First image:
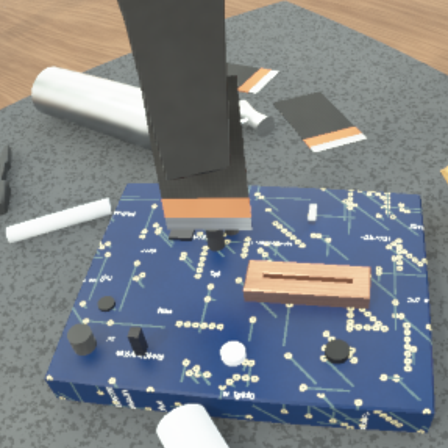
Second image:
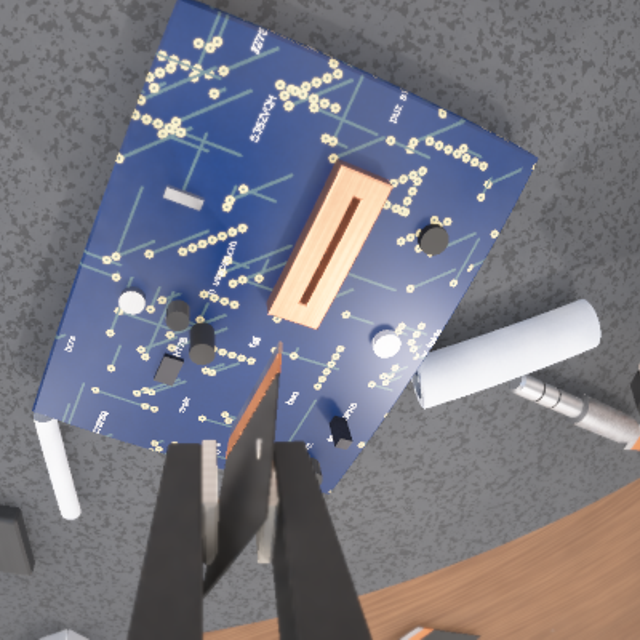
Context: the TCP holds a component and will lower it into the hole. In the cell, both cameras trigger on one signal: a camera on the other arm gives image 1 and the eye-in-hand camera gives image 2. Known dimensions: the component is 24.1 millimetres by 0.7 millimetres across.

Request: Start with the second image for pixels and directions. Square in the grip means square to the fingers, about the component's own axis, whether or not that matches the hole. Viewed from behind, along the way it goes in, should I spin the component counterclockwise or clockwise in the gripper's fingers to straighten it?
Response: counterclockwise
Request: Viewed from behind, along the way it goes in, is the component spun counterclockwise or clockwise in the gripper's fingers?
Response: clockwise
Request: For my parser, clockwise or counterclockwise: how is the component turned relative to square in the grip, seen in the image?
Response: clockwise
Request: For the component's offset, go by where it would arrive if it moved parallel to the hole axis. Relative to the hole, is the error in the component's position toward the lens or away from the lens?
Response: Away from the lens
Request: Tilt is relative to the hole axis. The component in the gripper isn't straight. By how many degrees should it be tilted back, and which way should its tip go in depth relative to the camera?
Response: 3°, tip toward the camera
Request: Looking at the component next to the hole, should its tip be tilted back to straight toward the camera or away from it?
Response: Its tip should be tilted back toward the camera.
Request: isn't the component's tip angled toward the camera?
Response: no
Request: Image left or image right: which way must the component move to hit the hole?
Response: Image right
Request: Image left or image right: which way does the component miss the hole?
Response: Image left
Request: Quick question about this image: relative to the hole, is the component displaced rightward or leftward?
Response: It's displaced leftward.
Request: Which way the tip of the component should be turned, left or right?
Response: It should be turned to the left.
